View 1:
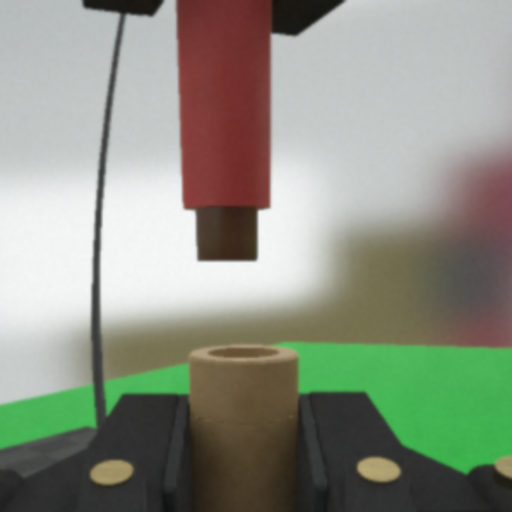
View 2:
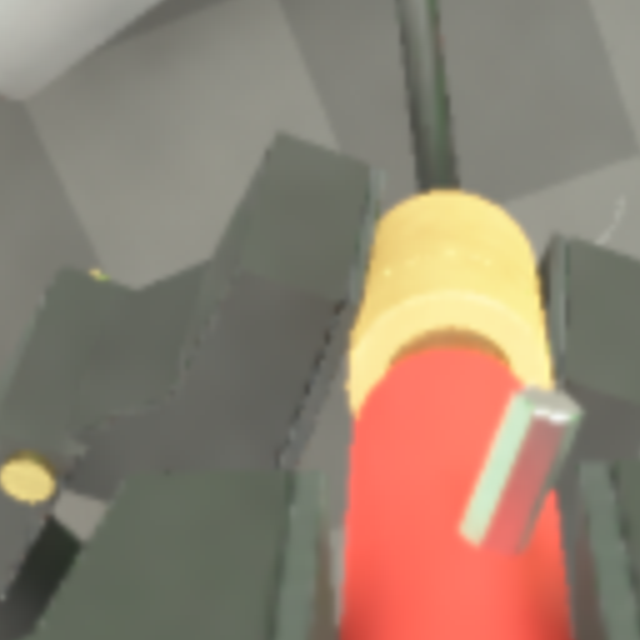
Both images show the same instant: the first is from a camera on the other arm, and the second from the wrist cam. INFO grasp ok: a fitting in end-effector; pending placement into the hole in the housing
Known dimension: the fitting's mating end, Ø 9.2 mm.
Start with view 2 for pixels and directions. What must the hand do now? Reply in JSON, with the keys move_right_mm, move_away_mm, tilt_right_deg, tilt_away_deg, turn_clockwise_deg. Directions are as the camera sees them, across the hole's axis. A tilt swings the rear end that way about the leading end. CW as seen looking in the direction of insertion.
{"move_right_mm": 0.2, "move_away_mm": 5.4, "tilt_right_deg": 0, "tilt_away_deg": 0, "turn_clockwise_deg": 0}
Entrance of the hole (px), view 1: (243, 352)
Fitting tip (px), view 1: (227, 261)
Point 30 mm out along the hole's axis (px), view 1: (241, 125)
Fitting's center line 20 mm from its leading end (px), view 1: (225, 113)
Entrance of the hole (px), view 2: (450, 388)
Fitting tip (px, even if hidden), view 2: (448, 391)
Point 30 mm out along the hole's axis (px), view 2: (456, 583)
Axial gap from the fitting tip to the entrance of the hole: 12.6 mm
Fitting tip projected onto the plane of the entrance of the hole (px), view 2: (445, 323)
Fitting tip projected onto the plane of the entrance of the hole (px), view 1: (228, 347)
